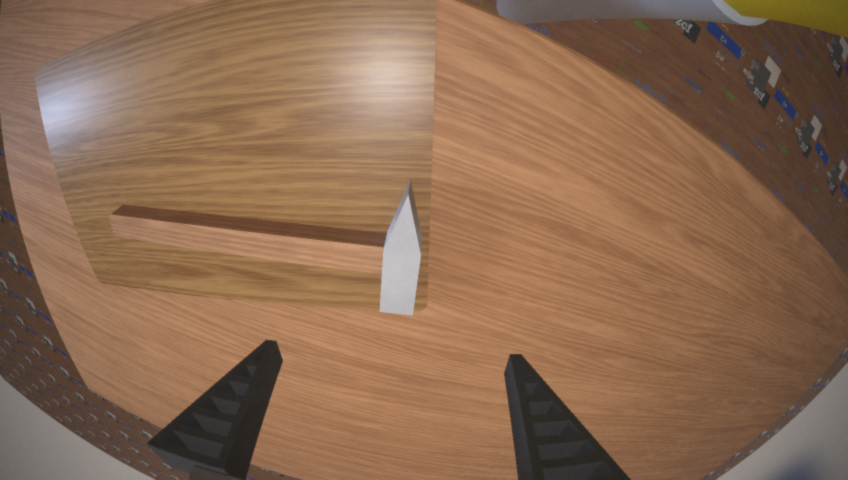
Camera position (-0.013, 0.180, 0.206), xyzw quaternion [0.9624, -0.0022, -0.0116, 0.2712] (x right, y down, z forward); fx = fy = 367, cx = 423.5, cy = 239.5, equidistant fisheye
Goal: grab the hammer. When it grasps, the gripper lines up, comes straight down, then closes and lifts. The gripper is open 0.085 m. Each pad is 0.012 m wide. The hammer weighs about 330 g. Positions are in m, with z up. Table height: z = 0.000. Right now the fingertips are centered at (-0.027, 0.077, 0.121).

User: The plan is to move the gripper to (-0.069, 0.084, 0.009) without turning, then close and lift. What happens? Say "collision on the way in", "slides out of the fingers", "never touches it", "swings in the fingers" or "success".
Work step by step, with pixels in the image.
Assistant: Open fingertips: (276, 205) and (409, 209)
Their height above the table: 0.009 m
Way in: a finger hits the hammer at (408, 227).
Answer: collision on the way in

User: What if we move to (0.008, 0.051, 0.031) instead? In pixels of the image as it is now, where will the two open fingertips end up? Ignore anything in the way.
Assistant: (396, 268) and (535, 273)

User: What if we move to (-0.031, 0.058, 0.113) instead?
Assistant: (289, 367) and (490, 379)
